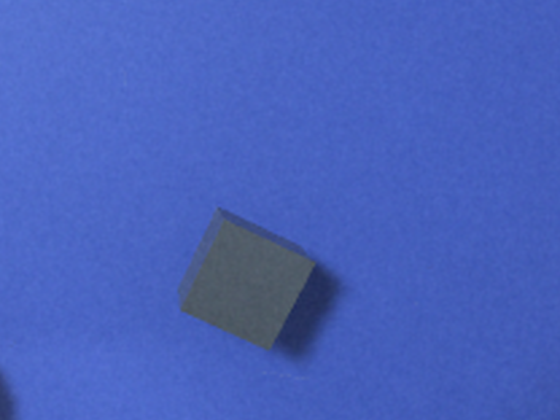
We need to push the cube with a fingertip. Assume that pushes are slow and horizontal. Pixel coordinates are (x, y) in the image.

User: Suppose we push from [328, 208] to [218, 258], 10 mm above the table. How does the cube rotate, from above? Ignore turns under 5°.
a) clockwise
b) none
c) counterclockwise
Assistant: c
